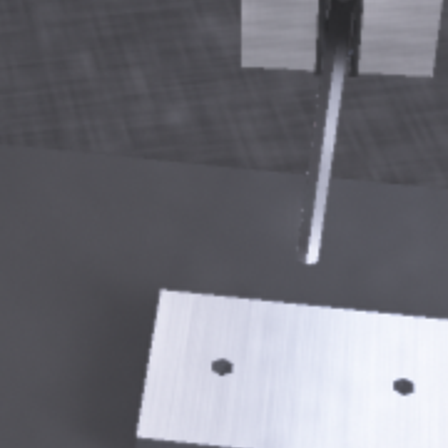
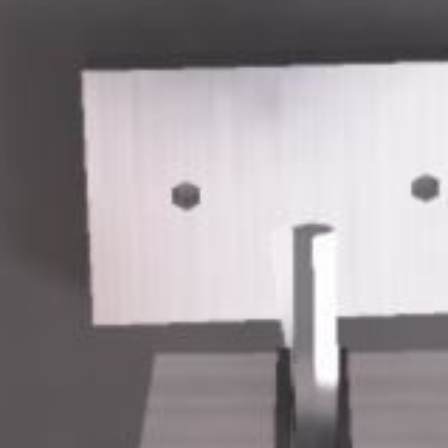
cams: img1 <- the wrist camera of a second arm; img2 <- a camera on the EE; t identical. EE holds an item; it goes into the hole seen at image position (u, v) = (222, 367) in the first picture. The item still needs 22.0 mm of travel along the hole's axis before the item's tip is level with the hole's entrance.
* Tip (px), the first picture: [307, 257]
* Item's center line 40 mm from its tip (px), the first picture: [339, 17]
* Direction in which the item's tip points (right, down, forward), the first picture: [-0.04, 0.69, 0.72]
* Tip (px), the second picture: [286, 239]
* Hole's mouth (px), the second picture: [186, 195]
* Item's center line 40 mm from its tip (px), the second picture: [311, 408]
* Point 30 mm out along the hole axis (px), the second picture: [179, 302]
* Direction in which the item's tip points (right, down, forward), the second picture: [-0.07, -0.16, 0.98]
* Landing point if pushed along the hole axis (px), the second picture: [278, 169]
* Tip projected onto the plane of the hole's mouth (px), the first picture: [293, 360]

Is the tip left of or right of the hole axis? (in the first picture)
Right

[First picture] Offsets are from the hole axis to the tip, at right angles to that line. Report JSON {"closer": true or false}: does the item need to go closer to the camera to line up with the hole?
{"closer": true}

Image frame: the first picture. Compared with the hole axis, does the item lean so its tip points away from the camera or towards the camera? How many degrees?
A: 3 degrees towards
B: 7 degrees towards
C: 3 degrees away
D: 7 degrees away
A

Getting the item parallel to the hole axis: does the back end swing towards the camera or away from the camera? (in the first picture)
Towards

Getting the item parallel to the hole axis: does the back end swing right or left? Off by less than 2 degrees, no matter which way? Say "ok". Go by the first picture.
ok

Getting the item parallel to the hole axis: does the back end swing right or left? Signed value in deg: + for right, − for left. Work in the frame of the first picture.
0

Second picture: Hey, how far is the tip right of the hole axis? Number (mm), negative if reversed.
+10.8
